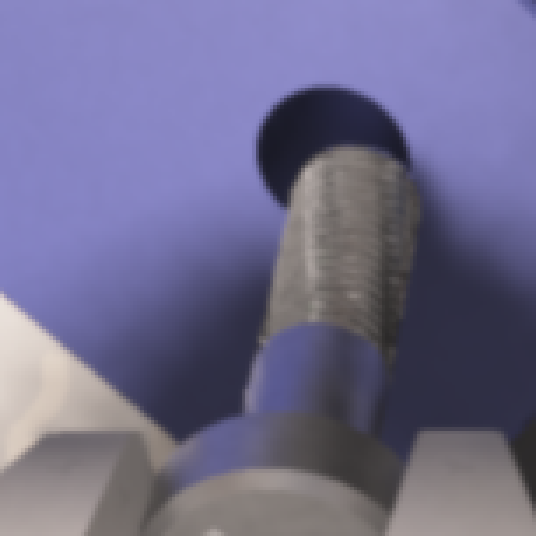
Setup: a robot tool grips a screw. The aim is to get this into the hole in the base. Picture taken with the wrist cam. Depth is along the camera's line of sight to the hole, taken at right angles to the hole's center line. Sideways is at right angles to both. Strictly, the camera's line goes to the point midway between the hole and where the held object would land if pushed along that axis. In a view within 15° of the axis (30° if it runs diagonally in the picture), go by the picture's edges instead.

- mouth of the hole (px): (333, 158)
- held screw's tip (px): (358, 196)
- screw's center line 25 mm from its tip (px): (297, 497)
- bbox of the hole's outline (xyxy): [255, 85, 410, 229]
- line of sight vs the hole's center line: 24°
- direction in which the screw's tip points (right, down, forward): [-0.09, -0.56, 0.82]
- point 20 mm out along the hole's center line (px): (243, 329)
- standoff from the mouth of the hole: 1.9 mm
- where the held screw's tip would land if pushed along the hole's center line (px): (365, 182)
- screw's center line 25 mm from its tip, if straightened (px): (245, 426)

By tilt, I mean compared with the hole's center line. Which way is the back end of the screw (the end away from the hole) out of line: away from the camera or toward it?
Away from the camera

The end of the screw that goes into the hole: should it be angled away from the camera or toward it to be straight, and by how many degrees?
Away from the camera, 5°

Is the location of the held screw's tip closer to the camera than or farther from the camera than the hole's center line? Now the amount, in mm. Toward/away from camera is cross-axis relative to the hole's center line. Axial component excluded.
farther, 0.4 mm

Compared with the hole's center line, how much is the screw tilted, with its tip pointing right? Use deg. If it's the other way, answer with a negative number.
-7
